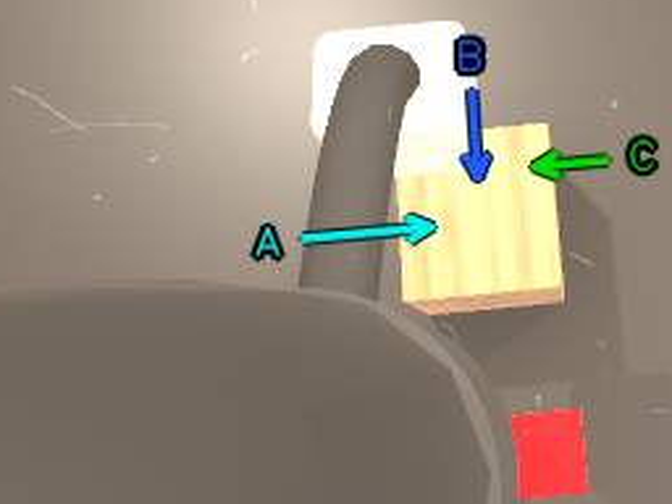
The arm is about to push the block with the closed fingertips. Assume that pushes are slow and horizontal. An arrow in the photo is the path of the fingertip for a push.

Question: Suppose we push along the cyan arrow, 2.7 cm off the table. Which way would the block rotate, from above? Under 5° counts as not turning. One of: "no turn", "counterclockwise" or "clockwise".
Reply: no turn
